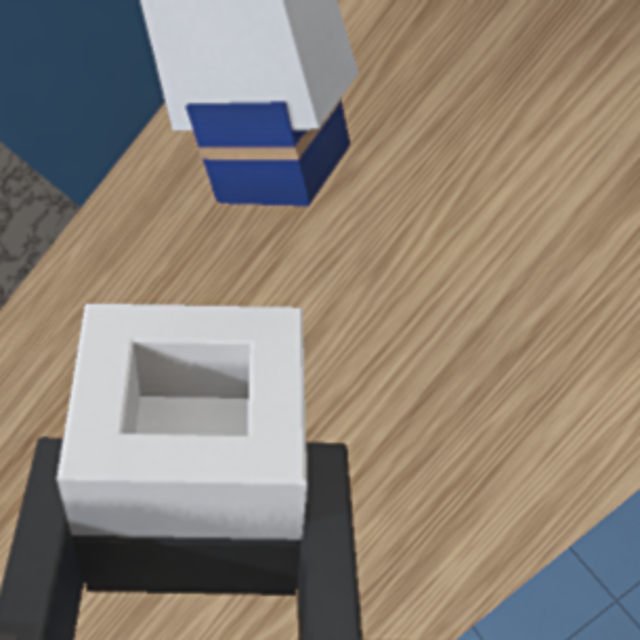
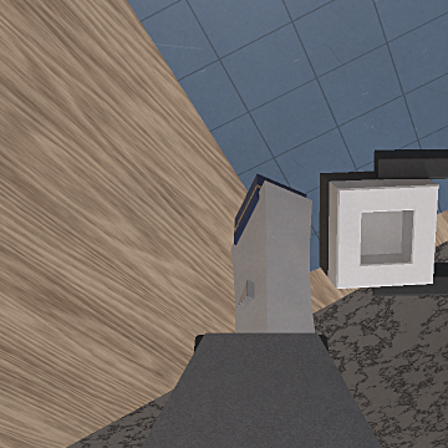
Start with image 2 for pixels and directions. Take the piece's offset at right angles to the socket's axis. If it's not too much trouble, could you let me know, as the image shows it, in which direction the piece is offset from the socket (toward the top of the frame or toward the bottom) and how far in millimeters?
Toward the top of the frame, 9.4 mm
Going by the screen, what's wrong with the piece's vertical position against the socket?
It's high
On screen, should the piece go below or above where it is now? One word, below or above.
below
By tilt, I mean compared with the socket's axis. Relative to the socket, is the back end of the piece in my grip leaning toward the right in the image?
No
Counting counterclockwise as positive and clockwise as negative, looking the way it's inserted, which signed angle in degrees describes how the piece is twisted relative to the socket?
-25°
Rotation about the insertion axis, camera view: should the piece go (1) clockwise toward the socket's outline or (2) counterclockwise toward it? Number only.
2
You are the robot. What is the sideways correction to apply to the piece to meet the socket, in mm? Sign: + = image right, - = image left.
+28.7 mm
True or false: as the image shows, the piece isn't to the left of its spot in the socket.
False
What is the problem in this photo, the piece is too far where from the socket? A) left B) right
A
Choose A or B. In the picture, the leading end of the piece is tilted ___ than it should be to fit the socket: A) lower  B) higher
B
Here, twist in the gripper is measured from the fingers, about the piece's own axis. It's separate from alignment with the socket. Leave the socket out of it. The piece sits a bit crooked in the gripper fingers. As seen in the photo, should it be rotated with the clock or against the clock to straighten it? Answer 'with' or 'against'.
against
